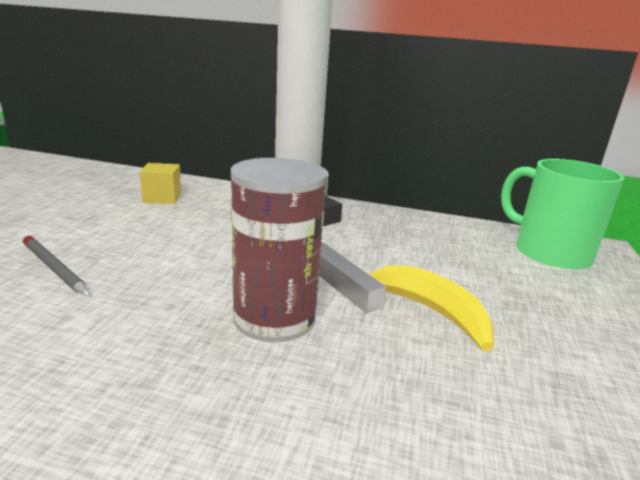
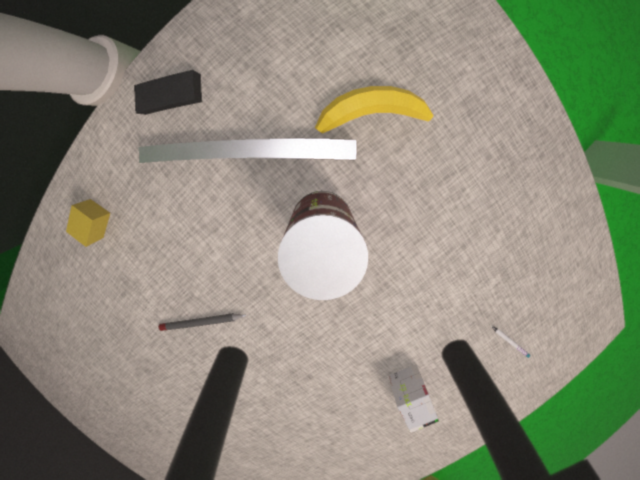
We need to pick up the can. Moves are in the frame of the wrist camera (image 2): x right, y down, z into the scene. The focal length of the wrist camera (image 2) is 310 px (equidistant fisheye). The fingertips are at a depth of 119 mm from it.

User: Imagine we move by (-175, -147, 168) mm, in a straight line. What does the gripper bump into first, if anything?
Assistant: Nothing

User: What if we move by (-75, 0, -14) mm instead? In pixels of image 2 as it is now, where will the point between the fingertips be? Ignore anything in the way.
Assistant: (159, 360)

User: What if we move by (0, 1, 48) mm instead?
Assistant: (339, 327)
